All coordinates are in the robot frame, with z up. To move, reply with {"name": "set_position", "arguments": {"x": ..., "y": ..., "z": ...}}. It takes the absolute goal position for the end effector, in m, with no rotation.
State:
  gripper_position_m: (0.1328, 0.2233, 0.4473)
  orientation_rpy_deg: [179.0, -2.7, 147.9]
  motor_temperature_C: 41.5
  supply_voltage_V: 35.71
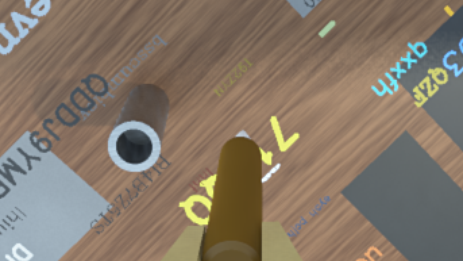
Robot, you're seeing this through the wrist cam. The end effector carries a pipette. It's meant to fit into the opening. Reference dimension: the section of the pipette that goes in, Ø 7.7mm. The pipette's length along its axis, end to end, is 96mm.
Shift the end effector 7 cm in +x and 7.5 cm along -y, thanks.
{"name": "set_position", "arguments": {"x": 0.2028, "y": 0.1483, "z": 0.4473}}
